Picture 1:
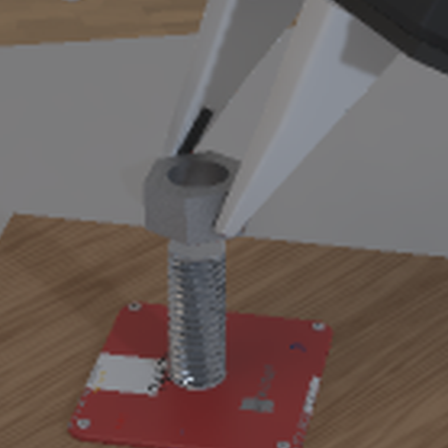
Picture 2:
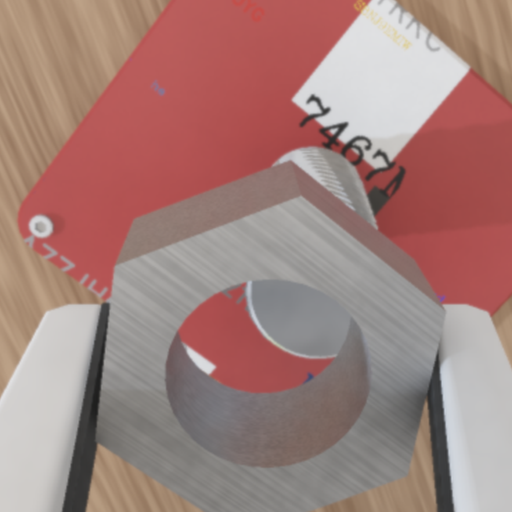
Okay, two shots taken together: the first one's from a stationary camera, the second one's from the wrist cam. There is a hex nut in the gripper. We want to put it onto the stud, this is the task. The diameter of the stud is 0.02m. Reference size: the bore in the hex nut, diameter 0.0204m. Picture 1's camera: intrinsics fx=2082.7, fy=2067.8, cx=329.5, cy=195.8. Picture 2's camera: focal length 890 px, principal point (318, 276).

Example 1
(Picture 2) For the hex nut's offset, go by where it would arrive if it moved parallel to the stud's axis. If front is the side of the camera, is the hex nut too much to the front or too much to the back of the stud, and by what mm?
Too much to the front, 2 mm.

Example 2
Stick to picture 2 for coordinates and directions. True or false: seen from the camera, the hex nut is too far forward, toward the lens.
True

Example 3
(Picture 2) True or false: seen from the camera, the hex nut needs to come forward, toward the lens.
False

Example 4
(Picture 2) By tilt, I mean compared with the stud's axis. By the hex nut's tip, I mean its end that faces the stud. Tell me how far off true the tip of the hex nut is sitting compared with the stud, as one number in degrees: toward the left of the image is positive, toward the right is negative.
4°

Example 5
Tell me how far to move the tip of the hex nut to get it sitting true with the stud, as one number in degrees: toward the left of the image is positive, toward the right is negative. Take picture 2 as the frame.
-4°

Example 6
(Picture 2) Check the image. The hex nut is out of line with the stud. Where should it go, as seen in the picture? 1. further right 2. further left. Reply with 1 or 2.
1

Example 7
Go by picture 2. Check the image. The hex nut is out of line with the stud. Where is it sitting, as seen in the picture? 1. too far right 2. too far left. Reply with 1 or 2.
2
